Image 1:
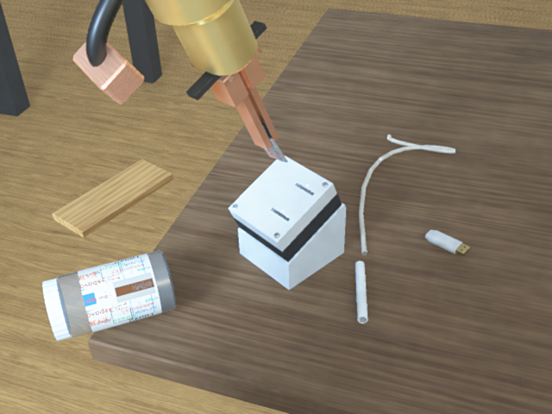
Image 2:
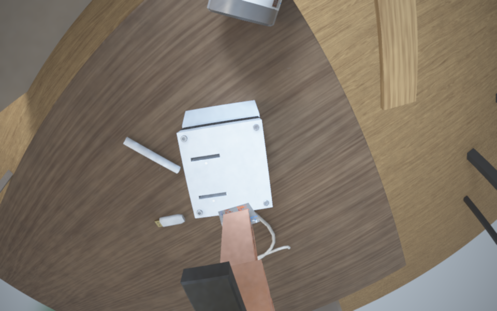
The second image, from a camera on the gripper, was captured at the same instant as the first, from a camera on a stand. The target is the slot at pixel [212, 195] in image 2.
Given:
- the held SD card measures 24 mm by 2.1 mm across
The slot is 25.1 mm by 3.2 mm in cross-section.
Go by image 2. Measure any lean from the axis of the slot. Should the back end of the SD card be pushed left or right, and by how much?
Left, 8.3°
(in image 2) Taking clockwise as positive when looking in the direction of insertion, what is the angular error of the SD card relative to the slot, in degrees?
-4.7°
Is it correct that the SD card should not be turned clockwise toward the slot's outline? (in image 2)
No
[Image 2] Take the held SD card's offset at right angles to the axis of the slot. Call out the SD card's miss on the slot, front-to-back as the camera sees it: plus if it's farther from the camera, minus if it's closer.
-6.5 mm
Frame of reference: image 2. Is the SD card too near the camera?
Yes
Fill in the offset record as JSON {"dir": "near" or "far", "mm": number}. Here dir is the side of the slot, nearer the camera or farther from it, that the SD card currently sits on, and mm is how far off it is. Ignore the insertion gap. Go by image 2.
{"dir": "near", "mm": 6.5}
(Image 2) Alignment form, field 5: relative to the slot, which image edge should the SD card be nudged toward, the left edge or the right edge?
Left edge
